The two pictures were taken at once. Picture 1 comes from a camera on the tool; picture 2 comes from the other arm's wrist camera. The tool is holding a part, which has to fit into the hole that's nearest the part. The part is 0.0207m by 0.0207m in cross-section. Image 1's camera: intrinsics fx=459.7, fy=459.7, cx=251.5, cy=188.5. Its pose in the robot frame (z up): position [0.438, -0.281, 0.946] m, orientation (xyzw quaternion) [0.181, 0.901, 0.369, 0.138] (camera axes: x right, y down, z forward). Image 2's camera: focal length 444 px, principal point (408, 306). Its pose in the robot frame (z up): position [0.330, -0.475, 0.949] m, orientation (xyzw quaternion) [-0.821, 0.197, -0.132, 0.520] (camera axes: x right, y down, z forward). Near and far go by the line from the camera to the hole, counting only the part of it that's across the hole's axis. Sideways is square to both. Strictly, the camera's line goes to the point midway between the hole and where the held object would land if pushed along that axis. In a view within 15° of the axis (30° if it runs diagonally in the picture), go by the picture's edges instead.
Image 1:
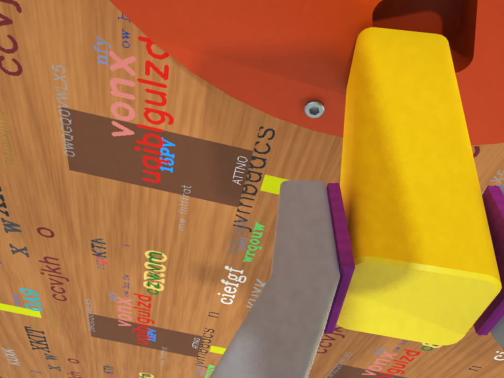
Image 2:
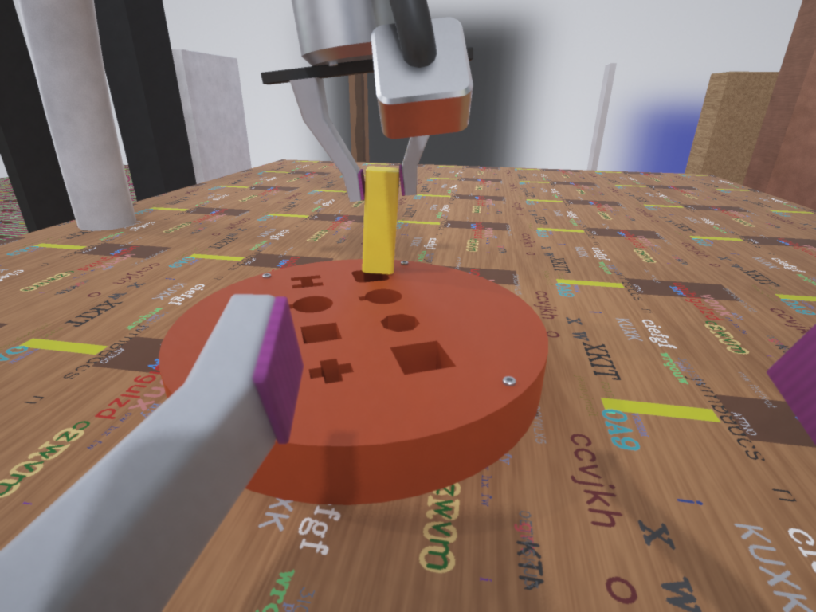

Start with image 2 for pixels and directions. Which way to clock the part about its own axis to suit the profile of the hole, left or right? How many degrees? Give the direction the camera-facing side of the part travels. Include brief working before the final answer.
Across its tip, its midline runs from (363, 267) to (392, 269)
Matched to the hole, that would run from (364, 269) to (392, 268)
So it's rolled about 17° left
=> Right, 17°
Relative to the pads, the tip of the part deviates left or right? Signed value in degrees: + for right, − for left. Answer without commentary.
-10
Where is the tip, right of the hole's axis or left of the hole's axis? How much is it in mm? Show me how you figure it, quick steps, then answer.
Tip at (378, 268), hole at (370, 275)
Gap along the axis ≈ 1.8 mm
Pushed straight in, it lands at (378, 271)
Its miss has a component of 8.3 px right
Scale that way ≈ 1.5 px/mm
Offset = 8.3 / 1.5 = 5.5 mm
=> Right, 5.5 mm
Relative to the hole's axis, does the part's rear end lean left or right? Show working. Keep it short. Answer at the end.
Tip at (378, 268)
50 mm back along its center line: (382, 193)
If it were straight, that would be at (377, 193)
The difference has a component of 5.0 px right
At about 1.6 px/mm, that's 5.0 / 1.6 = 3.1 mm
Its rear end leans asin(3.1 / 50) = 4° that way, so its tip points left
=> Right
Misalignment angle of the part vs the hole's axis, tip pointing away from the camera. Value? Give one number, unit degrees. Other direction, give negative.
-1
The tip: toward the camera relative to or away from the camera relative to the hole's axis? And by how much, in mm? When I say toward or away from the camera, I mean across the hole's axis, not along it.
Away, 7.5 mm
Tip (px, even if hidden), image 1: (394, 69)
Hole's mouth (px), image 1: (423, 37)
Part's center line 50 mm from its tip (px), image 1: (403, 229)
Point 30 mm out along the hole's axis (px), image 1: (446, 115)
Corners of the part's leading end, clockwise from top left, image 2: (364, 263), (393, 264), (392, 274), (362, 272)
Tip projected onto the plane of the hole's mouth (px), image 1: (393, 65)
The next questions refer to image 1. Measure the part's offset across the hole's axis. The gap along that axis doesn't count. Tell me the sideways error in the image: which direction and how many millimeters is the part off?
Left, 7.9 mm
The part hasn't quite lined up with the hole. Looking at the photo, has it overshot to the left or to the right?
It has overshot to the left.
